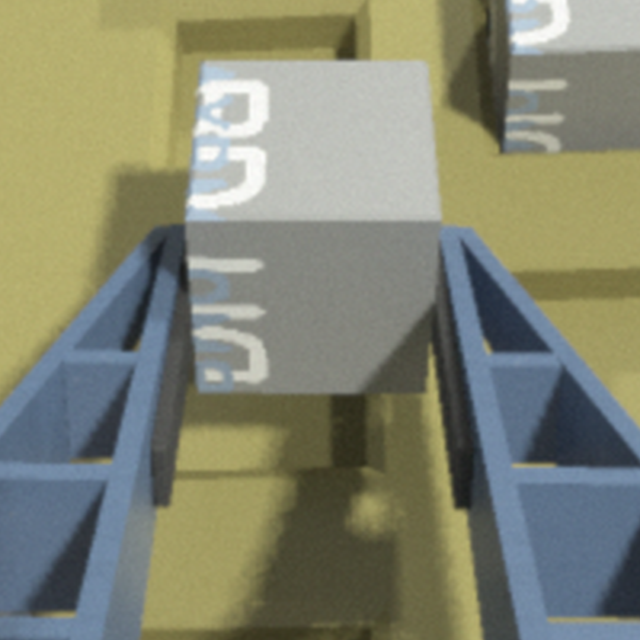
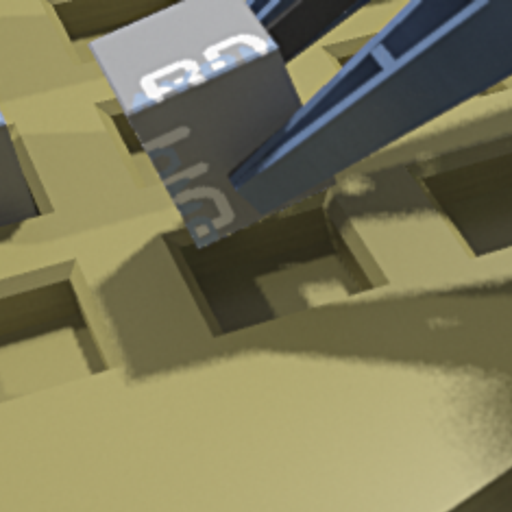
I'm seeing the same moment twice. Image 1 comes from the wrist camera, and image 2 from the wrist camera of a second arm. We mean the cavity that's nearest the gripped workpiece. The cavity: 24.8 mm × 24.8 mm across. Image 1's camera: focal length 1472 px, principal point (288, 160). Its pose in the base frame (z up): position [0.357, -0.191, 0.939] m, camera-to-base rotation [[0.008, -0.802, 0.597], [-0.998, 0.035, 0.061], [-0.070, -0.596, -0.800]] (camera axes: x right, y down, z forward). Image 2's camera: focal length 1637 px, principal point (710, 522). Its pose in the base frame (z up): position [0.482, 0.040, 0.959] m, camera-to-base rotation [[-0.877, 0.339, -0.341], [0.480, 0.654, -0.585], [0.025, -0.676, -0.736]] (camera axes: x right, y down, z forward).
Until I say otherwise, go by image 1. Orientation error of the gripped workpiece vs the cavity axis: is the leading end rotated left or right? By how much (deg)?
5° left
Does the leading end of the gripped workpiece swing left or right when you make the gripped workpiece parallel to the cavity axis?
Right
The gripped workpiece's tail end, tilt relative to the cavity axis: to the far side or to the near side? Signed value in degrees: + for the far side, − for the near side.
11
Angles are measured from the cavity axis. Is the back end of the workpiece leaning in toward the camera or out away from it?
away
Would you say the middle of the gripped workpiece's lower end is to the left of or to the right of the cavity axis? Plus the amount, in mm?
7.0 mm right
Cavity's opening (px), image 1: (256, 361)
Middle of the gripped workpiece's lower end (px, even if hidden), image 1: (312, 310)
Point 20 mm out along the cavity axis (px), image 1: (239, 267)
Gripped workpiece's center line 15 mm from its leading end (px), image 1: (313, 211)
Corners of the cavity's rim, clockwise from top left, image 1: (155, 273), (361, 267), (366, 458), (141, 463)
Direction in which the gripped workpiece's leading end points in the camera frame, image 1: [0.01, 0.74, 0.67]
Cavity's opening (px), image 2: (274, 258)
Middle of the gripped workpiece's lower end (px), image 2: (247, 181)
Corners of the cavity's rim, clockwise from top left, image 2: (176, 237), (321, 196), (374, 280), (222, 326)
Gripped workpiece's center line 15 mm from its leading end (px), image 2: (208, 103)
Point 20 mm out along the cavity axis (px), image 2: (251, 154)
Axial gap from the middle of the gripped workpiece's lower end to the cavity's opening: 10.6 mm
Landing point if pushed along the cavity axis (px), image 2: (259, 234)
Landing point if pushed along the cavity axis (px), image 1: (317, 358)
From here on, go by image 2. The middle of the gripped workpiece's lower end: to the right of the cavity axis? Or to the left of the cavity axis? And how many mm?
1.5 mm left
